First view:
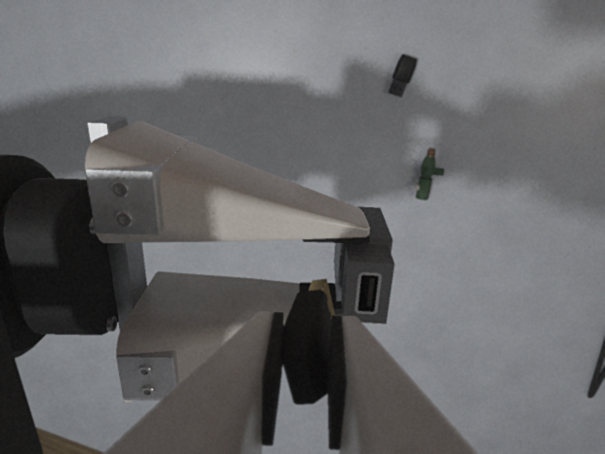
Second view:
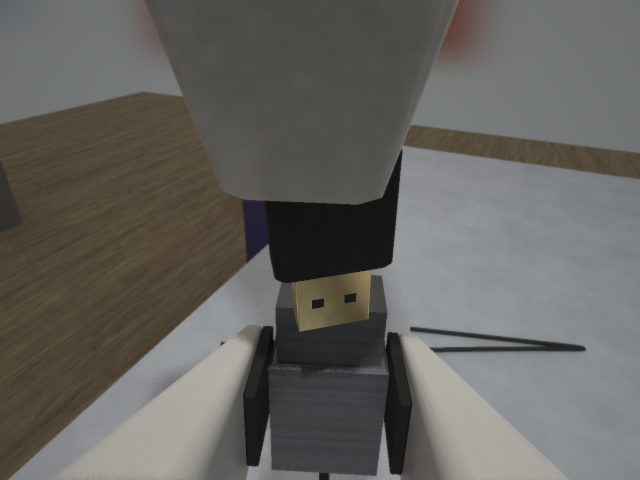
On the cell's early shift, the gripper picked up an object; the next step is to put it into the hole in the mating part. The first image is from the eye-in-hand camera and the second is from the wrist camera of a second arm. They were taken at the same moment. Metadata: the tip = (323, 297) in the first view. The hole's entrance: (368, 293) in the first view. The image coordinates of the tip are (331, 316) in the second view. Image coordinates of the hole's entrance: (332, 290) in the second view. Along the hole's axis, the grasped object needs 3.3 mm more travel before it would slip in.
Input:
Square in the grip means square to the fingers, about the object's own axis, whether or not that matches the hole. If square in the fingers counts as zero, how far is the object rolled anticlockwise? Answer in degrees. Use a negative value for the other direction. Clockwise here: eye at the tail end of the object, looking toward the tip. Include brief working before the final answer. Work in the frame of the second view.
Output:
Across its tip, its midline runs from (296, 323) to (364, 310)
Square in the fingers, that would run from (295, 316) to (366, 317)
So it's rolled about 15° anticlockwise
=> +15
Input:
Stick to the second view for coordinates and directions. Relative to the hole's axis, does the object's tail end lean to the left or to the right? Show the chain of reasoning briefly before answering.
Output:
Tip at (331, 316)
20 mm back along its center line: (330, 216)
If it were straight, that would be at (336, 207)
The difference has a component of 5.3 px to the left
At about 6.82 px/mm, that's 5.3 / 6.82 = 0.8 mm
Its tail end leans asin(0.8 / 20) = 2° that way, so its tip points to the right
=> left
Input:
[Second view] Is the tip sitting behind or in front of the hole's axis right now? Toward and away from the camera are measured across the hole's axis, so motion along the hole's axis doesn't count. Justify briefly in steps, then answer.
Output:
The second view: tip at (331, 316), hole at (332, 290)
The first view: tip at (323, 297), hole at (368, 293)
Let g be the gap along the axis, d the offset away from the second view's camera, and s the offset to the right in the second view
s ≈ 0.0 mm
In the second view it looks -4.5 mm out along the axis: 0.84 g + 0.54 d = -4.5
In the first view it looks -12.9 mm across the axis (right is positive): 0.96 d - 0.26 s = -12.9
Solving: g = 3.3 mm, d = -13.4 mm
=> in front
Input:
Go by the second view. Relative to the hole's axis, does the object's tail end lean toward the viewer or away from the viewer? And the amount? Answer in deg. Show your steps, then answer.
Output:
Tip at (331, 316)
20 mm back along its center line: (330, 216)
If it were straight, that would be at (336, 207)
The difference has a component of 7.8 px toward the viewer
At about 2.63 px/mm, that's 7.8 / 2.63 = 3.0 mm
Its tail end leans asin(3.0 / 20) = 9° that way, so its tip points away from the viewer
=> toward, 9°
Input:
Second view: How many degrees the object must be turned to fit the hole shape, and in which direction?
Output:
15° clockwise
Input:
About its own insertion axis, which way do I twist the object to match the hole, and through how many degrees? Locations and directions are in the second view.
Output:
Clockwise, through 15 degrees.
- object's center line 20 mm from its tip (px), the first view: (312, 337)
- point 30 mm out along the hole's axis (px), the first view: (381, 362)
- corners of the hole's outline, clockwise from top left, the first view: (361, 274), (378, 275), (374, 312), (357, 311)
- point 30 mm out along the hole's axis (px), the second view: (338, 141)
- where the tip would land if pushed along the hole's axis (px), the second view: (330, 332)
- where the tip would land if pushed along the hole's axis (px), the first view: (323, 291)
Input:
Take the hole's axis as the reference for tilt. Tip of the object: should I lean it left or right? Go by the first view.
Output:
Left.
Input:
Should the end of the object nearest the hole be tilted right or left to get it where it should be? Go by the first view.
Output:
left
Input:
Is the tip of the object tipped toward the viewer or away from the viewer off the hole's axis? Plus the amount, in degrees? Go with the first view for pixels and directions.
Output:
away, 4°
